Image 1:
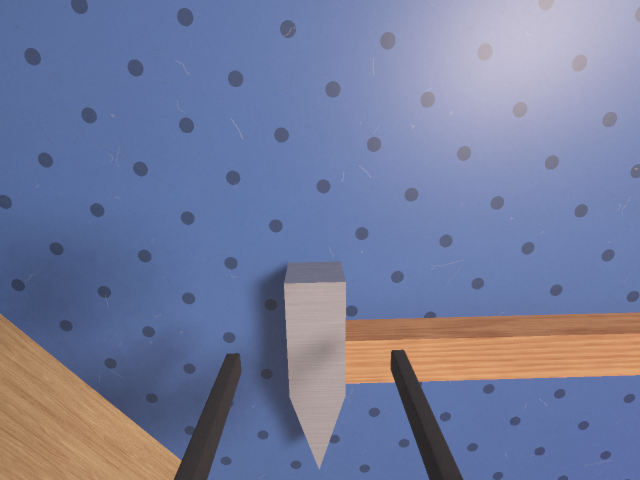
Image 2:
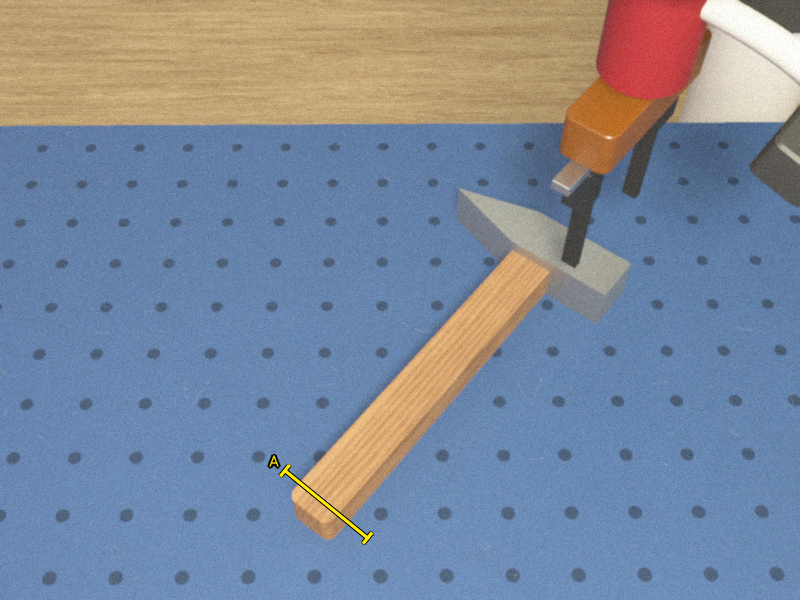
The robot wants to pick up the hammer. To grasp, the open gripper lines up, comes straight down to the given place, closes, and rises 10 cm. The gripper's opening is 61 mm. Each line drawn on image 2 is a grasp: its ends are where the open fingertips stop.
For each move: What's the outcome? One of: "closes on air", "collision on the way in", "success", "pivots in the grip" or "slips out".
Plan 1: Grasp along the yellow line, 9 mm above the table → pivots in the grip
